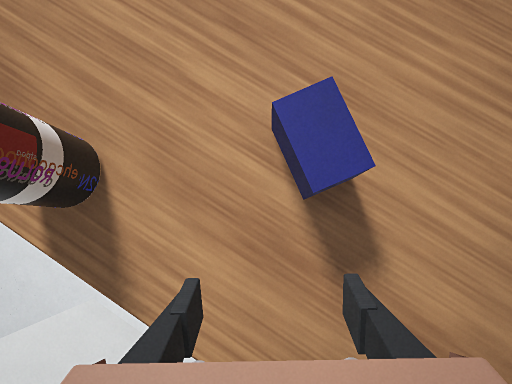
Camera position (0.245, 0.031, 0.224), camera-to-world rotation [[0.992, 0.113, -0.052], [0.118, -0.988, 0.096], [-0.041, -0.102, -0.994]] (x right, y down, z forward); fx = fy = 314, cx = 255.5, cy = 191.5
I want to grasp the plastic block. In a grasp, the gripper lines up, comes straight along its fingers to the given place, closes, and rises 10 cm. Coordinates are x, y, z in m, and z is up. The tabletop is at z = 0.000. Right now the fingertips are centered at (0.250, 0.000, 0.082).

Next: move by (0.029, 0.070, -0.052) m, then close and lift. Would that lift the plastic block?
Yes.

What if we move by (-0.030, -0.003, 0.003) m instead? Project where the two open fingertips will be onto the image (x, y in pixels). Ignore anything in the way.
(132, 297) and (273, 293)

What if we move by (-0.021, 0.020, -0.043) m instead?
(187, 242) and (292, 238)

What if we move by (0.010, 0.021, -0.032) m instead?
(237, 248) and (351, 244)

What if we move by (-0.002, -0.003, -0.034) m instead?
(211, 287) and (324, 284)

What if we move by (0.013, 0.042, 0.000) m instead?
(243, 206) and (381, 201)

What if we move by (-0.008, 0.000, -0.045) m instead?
(205, 278) and (311, 275)

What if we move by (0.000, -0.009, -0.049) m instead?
(217, 294) and (321, 291)
